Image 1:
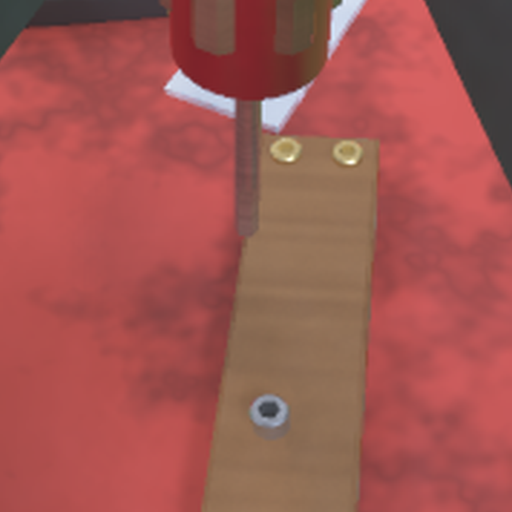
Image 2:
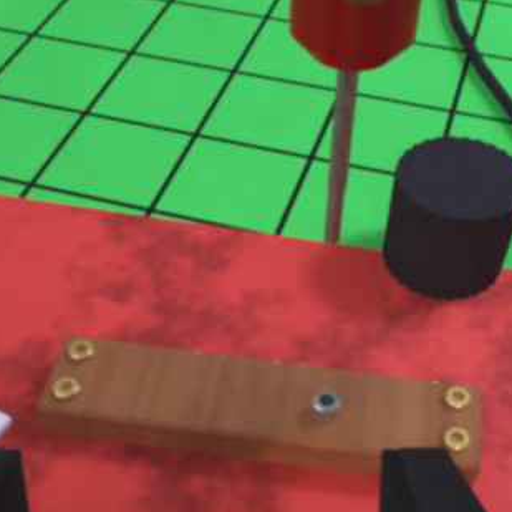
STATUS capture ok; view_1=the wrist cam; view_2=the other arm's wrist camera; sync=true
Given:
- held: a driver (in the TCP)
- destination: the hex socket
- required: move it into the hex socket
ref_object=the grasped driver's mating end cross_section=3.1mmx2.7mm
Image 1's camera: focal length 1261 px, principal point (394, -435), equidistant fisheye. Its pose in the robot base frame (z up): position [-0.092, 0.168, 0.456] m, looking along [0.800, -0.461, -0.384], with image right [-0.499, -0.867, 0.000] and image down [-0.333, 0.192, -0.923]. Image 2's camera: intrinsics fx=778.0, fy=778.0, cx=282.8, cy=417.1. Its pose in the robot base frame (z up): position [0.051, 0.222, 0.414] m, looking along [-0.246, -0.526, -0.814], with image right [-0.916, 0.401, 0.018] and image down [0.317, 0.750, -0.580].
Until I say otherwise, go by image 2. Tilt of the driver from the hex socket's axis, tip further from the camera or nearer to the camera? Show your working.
Tip at (331, 239)
30 mm back along its center line: (349, 61)
If it were straight, that would be at (346, 70)
The difference has a component of 10.2 px further from the camera
At about 4.01 px/mm, that's 10.2 / 4.01 = 2.5 mm
Its back end leans asin(2.5 / 30) = 5° that way, so its tip points nearer to the camera
So: nearer

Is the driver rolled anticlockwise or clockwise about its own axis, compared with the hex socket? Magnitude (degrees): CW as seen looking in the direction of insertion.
Unclear from this view: somewhere between 22° clockwise and 10° anticlockwise. I'd look again from closer, or from another side.

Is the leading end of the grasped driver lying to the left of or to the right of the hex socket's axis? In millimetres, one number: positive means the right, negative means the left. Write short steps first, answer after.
Tip at (331, 239), hex socket at (326, 399)
Gap along the axis ≈ 44.5 mm
Pushed straight in, it lands at (317, 398)
Its miss has a component of 9.3 px to the left
Scale that way ≈ 4.68 px/mm
Offset = 9.3 / 4.68 = 2.0 mm
So: -2.0
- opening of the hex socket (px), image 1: (268, 409)
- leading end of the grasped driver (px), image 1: (246, 229)
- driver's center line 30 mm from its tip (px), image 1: (249, 69)
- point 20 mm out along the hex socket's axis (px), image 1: (258, 342)
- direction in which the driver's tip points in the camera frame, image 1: [-0.08, 0.92, 0.39]
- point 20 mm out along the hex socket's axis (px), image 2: (333, 337)
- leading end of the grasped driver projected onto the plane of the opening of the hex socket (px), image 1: (270, 398)

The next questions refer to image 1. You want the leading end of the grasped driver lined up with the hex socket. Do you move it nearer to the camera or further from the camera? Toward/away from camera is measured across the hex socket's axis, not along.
nearer
